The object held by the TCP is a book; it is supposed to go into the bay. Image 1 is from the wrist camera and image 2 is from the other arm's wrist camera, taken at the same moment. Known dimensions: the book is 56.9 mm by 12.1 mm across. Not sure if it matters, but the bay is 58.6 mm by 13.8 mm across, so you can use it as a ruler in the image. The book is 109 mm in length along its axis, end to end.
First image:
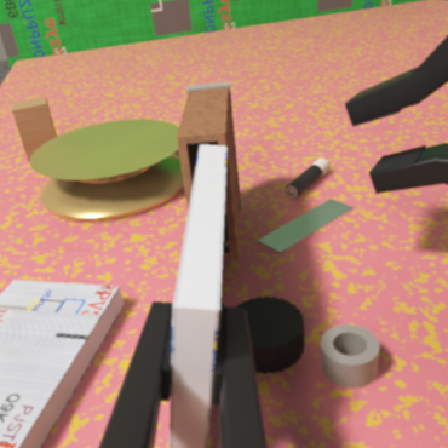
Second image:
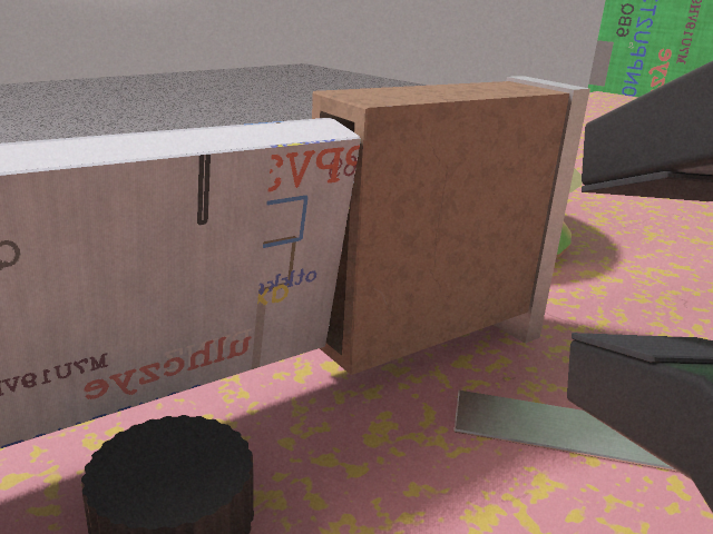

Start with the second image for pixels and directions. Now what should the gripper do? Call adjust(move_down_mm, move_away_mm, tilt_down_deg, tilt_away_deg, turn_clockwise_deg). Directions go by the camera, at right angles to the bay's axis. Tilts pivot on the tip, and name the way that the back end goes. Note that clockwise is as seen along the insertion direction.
adjust(-0.2, -0.1, 0, 0, -10)

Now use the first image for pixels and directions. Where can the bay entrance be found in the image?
x=209, y=201

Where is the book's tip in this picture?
x=209, y=202

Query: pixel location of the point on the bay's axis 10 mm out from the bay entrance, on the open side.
x=208, y=212

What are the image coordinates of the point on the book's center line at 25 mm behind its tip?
x=206, y=230

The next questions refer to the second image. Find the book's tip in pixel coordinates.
x=328, y=240

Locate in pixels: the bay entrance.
x=331, y=238

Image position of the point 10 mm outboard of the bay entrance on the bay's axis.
x=295, y=246

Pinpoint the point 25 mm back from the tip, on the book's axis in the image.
x=233, y=259

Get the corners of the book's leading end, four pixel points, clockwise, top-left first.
x=331, y=117, x=362, y=138, x=326, y=346, x=302, y=319

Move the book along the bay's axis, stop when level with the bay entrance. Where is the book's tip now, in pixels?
x=331, y=239

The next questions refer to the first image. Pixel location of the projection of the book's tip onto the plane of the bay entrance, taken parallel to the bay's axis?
x=209, y=202

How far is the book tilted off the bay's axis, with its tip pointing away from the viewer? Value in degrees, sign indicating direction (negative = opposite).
0

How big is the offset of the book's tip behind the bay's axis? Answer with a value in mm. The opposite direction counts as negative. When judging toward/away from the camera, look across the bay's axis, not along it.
0
